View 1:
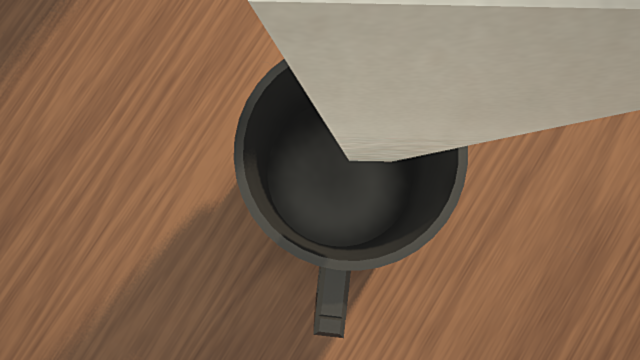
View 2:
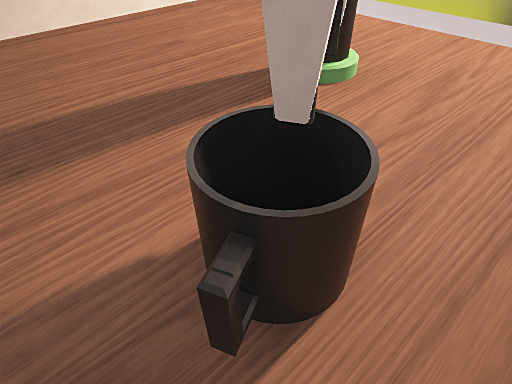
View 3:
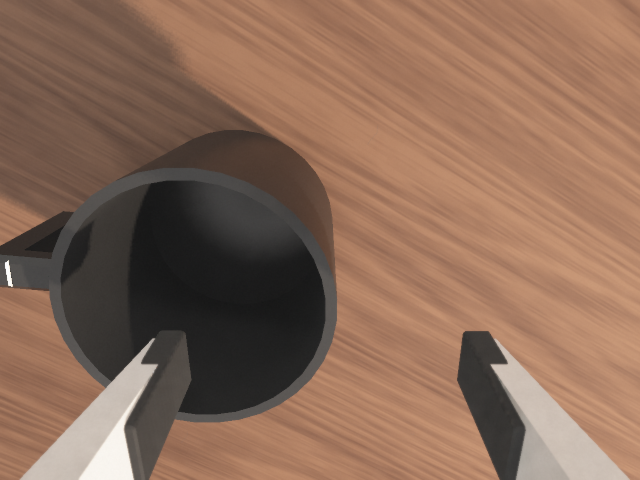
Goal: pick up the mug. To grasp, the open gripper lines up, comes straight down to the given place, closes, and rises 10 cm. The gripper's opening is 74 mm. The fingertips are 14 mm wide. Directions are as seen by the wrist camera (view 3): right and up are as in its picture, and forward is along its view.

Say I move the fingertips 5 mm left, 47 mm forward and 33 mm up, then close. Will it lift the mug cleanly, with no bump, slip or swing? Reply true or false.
true

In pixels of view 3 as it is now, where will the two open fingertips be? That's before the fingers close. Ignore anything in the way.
(212, 236) and (408, 236)

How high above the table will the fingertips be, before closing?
42 mm

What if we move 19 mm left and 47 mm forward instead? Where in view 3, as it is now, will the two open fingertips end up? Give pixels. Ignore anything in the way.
(173, 324) and (369, 324)

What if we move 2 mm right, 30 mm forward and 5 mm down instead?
(221, 348) and (439, 348)

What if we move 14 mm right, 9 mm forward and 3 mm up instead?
(245, 338) and (497, 338)

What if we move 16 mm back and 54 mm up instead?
(169, 146) and (480, 145)

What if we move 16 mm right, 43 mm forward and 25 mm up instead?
(264, 259) and (466, 259)

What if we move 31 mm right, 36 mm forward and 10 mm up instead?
(304, 300) and (514, 300)
